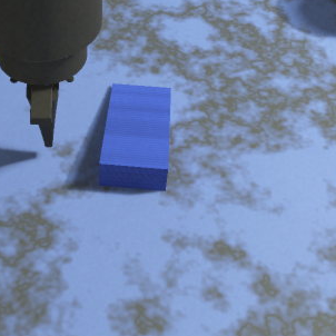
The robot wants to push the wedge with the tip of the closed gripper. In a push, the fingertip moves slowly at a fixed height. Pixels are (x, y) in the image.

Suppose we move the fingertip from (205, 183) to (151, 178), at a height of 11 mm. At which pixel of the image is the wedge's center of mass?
(136, 140)

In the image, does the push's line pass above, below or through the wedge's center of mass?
Below it

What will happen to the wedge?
It slides, and turns clockwise by about 10° (seen from above).
